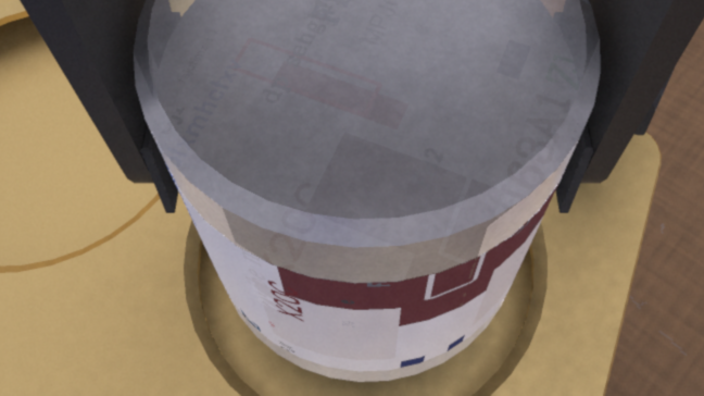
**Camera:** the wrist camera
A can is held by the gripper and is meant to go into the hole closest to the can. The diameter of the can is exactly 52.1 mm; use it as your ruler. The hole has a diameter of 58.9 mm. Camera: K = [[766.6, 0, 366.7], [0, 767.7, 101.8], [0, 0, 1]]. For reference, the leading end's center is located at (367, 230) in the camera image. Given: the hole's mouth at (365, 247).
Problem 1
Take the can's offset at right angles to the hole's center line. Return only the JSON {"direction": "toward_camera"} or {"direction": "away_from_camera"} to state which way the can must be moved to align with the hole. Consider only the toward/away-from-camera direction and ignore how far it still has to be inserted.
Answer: {"direction": "toward_camera"}

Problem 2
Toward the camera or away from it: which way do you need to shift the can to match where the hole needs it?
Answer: Toward

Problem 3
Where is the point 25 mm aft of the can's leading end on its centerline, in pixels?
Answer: (367, 163)

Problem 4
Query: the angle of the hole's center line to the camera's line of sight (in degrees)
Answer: 22.0

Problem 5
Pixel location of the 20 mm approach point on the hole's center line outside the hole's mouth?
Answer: (365, 197)

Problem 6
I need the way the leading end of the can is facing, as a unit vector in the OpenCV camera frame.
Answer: [0.00, 0.54, 0.84]

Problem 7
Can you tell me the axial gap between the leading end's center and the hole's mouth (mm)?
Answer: 0.3

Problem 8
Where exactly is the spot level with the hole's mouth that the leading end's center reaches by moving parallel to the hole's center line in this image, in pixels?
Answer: (367, 231)
